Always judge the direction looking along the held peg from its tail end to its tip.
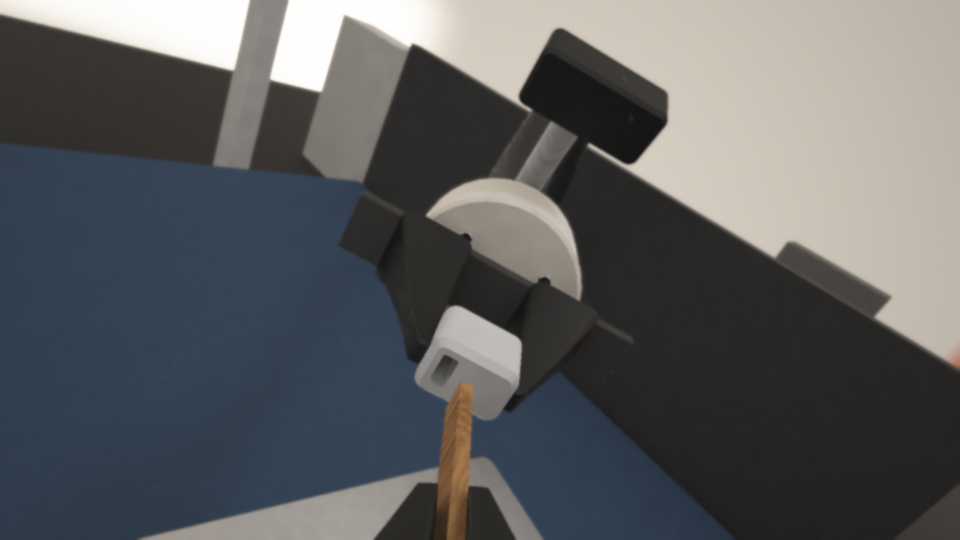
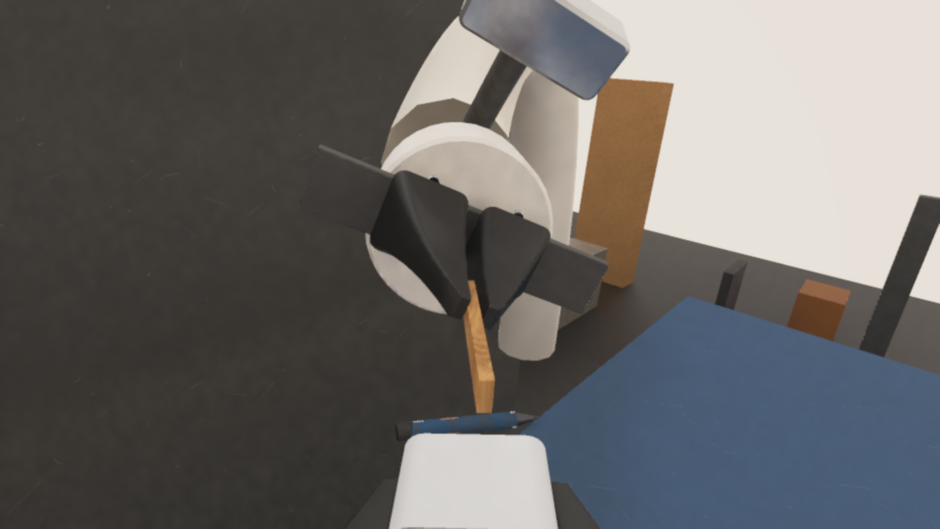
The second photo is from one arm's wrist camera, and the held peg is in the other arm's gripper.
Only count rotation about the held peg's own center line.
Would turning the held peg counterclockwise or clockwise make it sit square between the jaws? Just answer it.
counterclockwise
